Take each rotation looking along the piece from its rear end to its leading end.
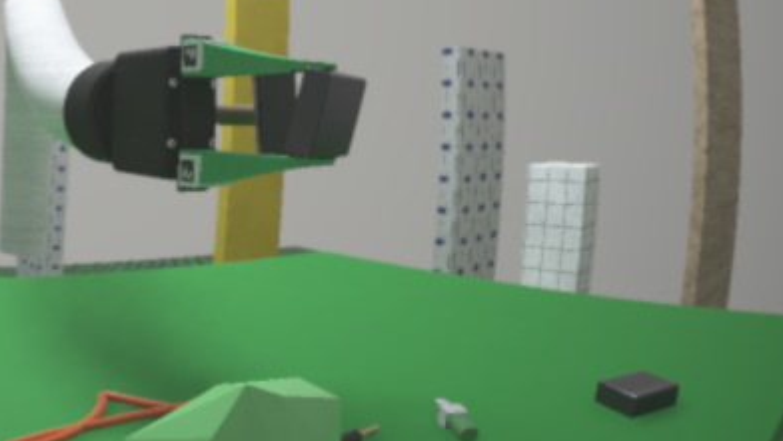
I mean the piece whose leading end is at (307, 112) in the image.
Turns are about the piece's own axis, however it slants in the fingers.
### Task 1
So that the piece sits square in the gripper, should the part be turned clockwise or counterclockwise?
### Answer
clockwise
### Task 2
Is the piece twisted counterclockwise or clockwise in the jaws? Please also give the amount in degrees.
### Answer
15° counterclockwise
